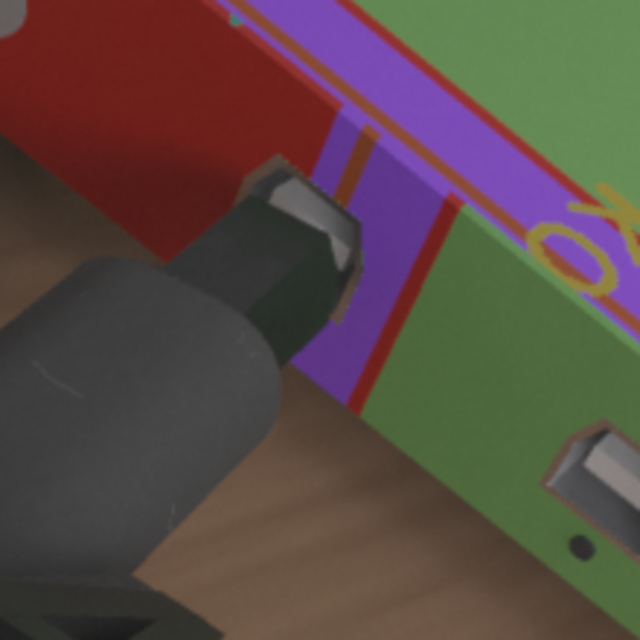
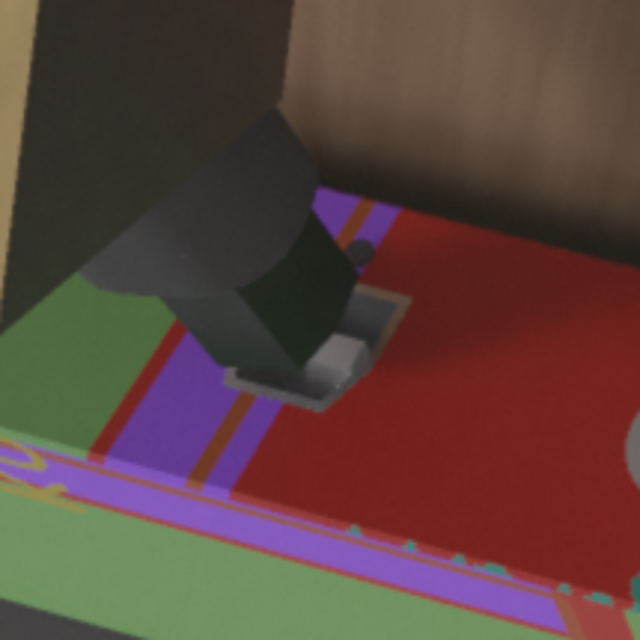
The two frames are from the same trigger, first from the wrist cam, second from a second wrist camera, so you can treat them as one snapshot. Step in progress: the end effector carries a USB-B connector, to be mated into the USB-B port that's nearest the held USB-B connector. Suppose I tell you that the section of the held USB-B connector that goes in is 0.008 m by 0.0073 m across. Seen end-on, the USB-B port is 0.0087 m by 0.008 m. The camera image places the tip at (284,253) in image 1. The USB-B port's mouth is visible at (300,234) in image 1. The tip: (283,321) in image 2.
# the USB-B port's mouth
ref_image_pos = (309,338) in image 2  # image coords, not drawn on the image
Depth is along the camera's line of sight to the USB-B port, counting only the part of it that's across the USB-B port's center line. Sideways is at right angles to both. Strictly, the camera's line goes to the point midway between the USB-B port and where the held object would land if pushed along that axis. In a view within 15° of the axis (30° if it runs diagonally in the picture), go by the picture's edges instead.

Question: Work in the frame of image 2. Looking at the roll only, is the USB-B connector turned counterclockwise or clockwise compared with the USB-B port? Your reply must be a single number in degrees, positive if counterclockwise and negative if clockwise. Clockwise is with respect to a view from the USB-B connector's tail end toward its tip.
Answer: +8
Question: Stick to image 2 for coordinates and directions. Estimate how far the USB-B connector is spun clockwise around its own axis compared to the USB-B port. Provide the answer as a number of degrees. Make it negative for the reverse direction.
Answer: -8
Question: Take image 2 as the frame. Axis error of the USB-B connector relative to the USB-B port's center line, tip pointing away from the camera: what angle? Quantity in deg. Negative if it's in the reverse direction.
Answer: -6
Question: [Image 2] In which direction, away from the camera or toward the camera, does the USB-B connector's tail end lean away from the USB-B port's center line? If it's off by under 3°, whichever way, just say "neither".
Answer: away
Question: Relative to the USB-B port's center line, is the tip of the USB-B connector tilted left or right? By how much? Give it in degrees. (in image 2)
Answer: right, 5°
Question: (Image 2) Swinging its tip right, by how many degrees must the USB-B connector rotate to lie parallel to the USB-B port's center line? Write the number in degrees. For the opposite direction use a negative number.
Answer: -5
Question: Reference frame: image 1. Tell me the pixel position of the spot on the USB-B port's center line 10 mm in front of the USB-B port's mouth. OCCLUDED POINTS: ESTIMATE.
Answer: (197,297)
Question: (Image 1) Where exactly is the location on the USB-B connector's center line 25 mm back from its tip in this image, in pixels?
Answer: (46,468)
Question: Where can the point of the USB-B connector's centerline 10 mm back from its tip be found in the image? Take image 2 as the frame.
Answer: (216,236)
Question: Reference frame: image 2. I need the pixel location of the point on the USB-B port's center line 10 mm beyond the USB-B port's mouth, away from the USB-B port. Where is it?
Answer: (266,260)
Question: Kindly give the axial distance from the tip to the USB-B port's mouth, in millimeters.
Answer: 2.8 mm
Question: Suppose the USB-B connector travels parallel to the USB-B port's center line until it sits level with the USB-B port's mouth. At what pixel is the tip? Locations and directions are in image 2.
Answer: (294,342)
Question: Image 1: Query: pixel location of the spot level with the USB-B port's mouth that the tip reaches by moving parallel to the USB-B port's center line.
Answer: (311,236)
